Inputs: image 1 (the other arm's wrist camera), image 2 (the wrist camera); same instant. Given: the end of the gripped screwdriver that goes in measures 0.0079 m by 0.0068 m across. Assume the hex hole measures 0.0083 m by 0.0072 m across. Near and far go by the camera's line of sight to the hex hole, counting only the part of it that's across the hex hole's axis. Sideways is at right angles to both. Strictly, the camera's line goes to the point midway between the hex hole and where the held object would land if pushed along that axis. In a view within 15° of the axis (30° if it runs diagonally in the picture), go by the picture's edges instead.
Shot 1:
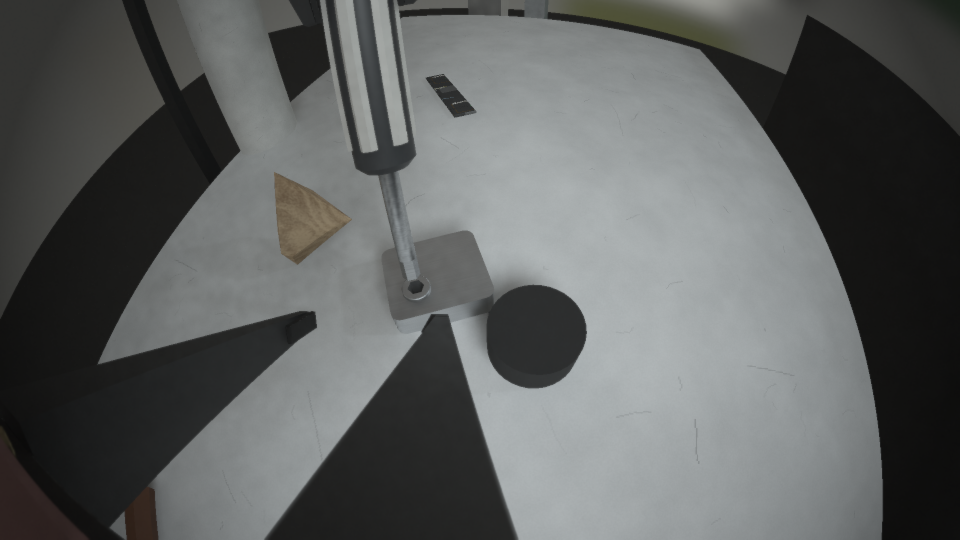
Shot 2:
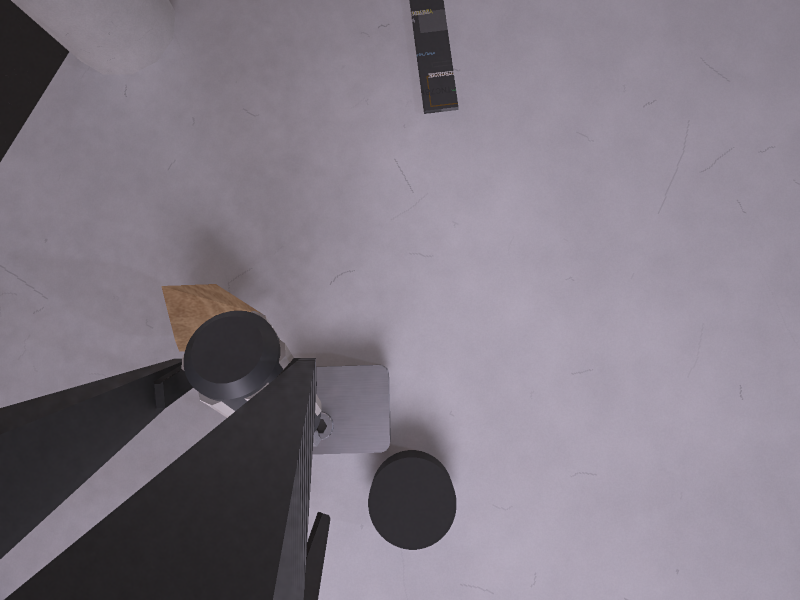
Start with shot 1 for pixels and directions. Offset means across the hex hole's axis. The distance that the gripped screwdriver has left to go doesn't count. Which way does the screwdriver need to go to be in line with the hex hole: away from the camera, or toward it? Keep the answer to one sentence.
It needs to go away from the camera.

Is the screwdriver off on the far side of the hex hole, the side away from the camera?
No

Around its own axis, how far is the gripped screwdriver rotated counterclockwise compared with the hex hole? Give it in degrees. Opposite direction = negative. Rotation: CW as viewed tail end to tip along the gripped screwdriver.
-2

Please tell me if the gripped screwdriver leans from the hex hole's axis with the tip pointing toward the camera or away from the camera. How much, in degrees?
19° toward

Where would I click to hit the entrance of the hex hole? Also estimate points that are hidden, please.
(415,286)

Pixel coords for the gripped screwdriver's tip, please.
(411,276)

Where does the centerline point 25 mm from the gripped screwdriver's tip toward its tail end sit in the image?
(399,226)

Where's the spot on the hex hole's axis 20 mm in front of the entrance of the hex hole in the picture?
(407,261)

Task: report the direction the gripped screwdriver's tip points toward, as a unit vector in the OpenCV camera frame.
[0.09, 0.82, 0.57]

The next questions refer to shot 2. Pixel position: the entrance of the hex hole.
(319,426)

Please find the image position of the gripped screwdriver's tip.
(313,439)

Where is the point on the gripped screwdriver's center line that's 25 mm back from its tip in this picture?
(304,429)

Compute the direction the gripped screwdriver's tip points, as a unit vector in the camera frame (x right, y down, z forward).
[0.00, 0.44, 0.90]

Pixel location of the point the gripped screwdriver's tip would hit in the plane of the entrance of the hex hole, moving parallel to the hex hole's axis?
(319,434)

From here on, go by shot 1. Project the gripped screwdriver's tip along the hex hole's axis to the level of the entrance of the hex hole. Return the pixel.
(417,294)

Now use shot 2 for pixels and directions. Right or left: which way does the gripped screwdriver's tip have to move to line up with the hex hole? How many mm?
0 mm

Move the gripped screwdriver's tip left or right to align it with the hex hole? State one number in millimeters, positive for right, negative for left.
0
